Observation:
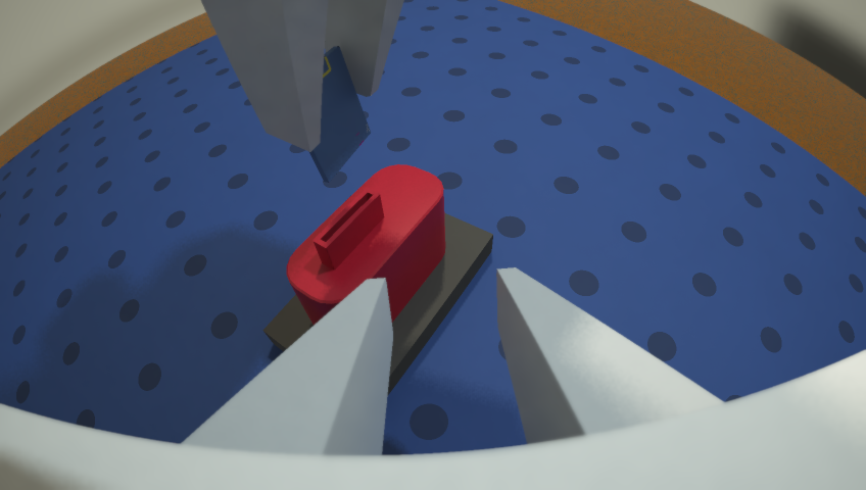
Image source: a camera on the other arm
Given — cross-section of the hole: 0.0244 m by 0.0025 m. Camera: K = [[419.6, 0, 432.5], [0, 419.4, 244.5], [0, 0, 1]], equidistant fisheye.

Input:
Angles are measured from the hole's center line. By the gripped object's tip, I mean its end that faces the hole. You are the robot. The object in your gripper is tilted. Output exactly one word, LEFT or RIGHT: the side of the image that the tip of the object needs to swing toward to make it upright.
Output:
LEFT
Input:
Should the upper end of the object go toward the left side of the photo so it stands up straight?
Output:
No
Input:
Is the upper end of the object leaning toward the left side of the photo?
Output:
Yes
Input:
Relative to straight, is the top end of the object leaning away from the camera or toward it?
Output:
It leans 3 degrees away from the camera.
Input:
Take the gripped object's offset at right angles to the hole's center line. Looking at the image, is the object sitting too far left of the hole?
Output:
No
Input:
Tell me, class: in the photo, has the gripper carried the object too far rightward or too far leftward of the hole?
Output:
It has carried it too far rightward.
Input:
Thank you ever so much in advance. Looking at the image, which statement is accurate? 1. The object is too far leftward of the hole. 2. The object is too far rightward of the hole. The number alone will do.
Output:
2
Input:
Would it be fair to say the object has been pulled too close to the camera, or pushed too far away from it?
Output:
pushed
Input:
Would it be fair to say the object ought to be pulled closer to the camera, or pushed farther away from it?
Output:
pulled
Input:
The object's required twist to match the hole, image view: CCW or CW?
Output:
CW
